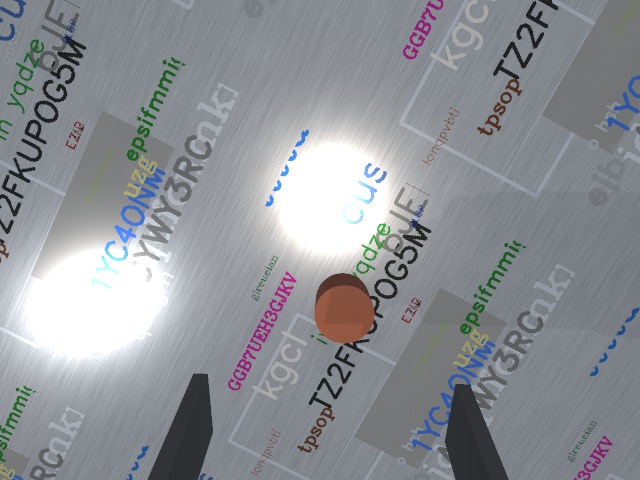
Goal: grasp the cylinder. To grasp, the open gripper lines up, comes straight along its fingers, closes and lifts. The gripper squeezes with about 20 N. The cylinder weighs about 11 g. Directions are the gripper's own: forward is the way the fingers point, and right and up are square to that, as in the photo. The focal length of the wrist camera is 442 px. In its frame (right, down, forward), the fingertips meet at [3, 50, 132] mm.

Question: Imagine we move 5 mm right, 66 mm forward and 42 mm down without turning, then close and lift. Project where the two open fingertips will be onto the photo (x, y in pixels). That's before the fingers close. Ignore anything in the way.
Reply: [264, 368] and [414, 374]

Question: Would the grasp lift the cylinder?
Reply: No.

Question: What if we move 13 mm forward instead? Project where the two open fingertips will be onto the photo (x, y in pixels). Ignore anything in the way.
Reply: [221, 372] and [439, 381]

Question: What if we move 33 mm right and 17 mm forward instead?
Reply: [322, 367] and [536, 376]
